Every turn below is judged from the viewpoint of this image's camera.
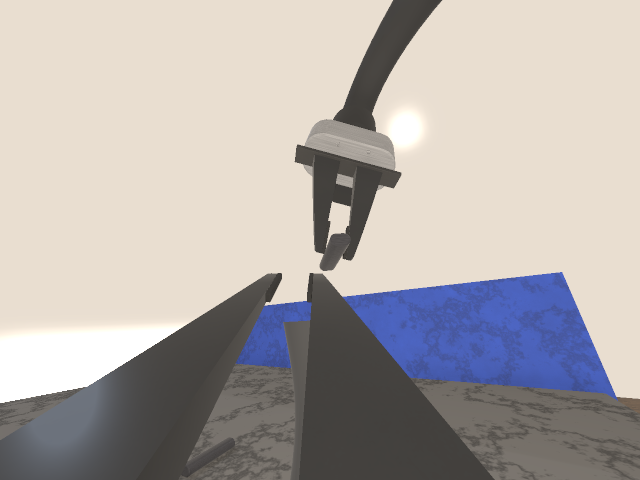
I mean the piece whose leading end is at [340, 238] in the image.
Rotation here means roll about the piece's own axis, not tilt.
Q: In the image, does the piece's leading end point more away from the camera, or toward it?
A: Toward

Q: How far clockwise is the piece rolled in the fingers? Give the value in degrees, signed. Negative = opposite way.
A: -19.2
